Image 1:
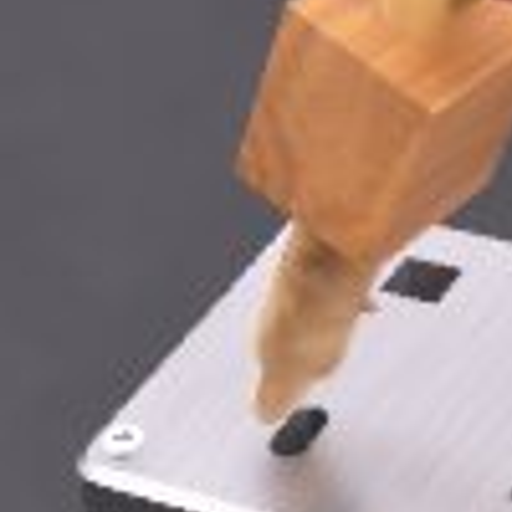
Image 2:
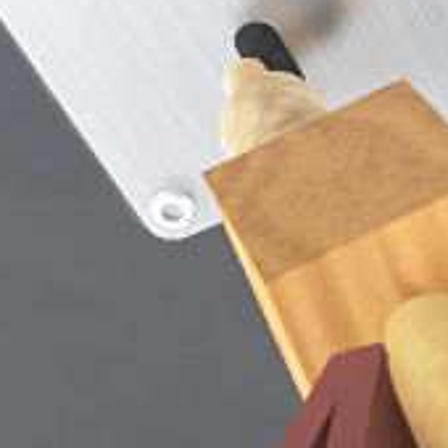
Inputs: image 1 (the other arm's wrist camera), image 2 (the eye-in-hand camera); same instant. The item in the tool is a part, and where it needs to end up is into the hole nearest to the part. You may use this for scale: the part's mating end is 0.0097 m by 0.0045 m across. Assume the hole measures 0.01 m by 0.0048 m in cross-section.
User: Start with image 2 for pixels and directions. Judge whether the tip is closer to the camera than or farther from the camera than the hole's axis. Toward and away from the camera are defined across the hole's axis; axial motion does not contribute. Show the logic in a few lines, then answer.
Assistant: Image 2: tip at [250, 94], hole at [270, 62]
Image 1: tip at [276, 404], hole at [298, 431]
Let g be the gap along the axis, d the offset away from image 2's camera, and s the offset to the right in image 2
s ≈ -1.4 mm
In image 2 it looks 3.5 mm out along the axis: 0.5 g + 0.86 d + 0.01 s = 3.5
In image 1 it looks 3.3 mm out along the axis: 0.79 g - 0.21 d - 0.58 s = 3.3
Solving: g = 3.7 mm, d = 2.0 mm
So: farther

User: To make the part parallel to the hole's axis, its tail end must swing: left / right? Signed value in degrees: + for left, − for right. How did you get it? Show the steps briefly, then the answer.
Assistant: Tip at [250, 94]
50 mm back along its center line: [403, 313]
If it were straight, that would be at [186, 430]
The difference has a component of 190.7 px right
At about 13.21 px/mm, that's 190.7 / 13.21 = 14.4 mm
Its tail end leans asin(14.4 / 50) = 17° that way, so its tip points left
So: 17

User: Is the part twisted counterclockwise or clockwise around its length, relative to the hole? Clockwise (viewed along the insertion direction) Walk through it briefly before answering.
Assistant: Across its tip, its midline runs from [233, 102] to [266, 87]
Matched to the hole, that would run from [235, 104] to [265, 85]
So it's rolled about 9° clockwise
So: clockwise

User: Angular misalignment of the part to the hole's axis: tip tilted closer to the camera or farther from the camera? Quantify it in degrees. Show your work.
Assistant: Tip at [250, 94]
50 mm back along its center line: [403, 313]
If it were straight, that would be at [186, 430]
The difference has a component of 121.6 px closer to the camera
At about 10.34 px/mm, that's 121.6 / 10.34 = 11.8 mm
Its tail end leans asin(11.8 / 50) = 14° that way, so its tip points farther from the camera
So: farther, 14°
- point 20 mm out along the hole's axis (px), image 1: [285, 288]
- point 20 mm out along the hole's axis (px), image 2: [251, 171]
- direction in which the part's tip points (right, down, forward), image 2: [-0.29, -0.32, 0.90]
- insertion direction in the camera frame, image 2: [0.04, -0.51, 0.86]
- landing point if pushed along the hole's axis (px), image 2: [253, 76]
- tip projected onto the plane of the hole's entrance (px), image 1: [279, 429]
